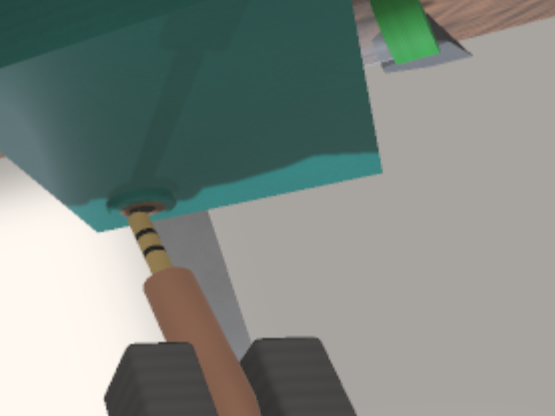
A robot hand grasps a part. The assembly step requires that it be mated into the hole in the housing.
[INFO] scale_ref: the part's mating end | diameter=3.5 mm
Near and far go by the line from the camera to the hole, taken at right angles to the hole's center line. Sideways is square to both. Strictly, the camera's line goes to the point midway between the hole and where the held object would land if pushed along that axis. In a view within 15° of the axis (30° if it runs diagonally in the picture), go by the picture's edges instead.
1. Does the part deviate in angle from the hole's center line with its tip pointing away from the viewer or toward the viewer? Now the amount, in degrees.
Away, 19 degrees
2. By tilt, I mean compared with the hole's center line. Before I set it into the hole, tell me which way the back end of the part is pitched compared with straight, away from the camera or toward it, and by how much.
Toward the camera by 19°
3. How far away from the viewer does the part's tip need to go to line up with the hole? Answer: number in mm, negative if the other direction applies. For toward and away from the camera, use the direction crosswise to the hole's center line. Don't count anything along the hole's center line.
-1.1
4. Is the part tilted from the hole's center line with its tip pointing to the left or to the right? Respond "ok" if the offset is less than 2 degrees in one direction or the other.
Left
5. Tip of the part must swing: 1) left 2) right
2
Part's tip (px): (136, 216)
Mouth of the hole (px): (142, 209)
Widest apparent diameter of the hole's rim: 27 px
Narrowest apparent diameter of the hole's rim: 8 px
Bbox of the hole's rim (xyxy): [129, 205, 155, 214]
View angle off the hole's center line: 72 degrees
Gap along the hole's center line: 0.6 mm
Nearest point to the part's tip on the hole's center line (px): (143, 213)
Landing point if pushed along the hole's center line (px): (136, 212)
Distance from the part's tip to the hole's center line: 1.6 mm
